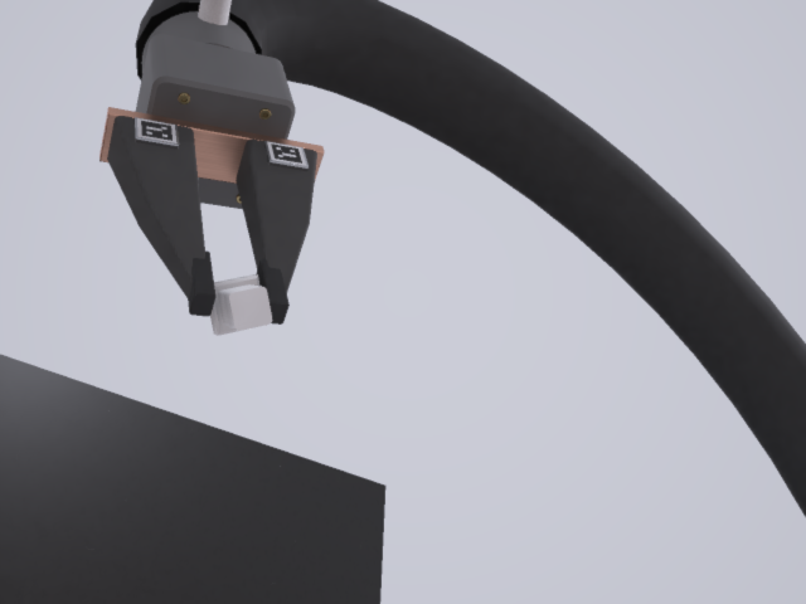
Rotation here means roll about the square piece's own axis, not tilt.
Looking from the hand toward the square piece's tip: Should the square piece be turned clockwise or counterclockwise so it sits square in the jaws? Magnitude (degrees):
18° counterclockwise
